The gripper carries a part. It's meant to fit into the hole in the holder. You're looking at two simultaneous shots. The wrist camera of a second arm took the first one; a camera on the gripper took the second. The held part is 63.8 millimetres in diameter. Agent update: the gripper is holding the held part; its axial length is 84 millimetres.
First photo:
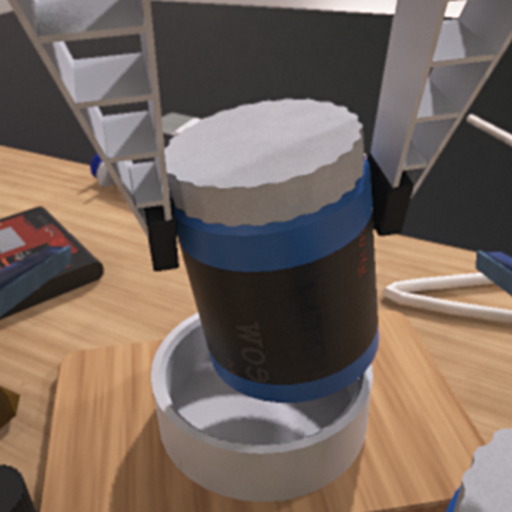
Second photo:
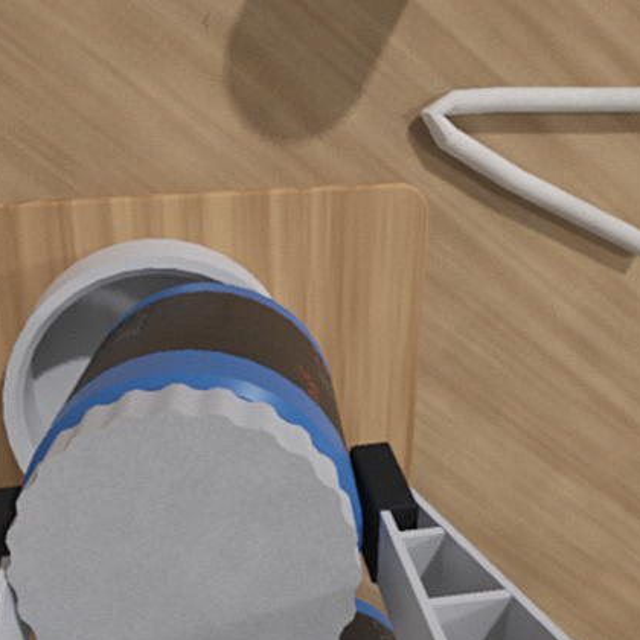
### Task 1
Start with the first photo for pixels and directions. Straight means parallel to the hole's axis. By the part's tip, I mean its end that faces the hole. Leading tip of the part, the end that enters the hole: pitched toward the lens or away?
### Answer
Away

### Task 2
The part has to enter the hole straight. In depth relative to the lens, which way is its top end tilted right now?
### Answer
Toward the lens

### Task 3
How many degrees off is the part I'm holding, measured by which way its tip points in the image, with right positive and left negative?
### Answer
7°

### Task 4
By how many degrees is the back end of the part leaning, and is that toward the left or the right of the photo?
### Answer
7°, toward the left.

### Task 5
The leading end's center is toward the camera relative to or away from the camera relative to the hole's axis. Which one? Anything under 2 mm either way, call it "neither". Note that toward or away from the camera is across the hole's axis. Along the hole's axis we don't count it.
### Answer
Away

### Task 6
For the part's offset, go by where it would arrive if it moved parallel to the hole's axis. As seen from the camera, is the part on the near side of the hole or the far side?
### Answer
far
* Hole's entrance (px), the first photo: (260, 364)
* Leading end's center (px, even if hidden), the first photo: (293, 341)
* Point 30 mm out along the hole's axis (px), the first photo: (258, 301)
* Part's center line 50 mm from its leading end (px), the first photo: (275, 232)
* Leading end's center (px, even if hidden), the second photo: (209, 401)
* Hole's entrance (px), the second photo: (158, 410)
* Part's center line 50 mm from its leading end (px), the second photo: (195, 486)
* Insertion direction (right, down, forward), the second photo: [-0.05, -0.38, 0.92]
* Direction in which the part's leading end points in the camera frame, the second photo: [0.08, -0.39, 0.92]
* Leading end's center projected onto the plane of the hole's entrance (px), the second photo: (207, 394)
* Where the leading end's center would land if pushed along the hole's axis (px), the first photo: (293, 352)

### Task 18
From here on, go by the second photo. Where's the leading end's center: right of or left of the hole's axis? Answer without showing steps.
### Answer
Right
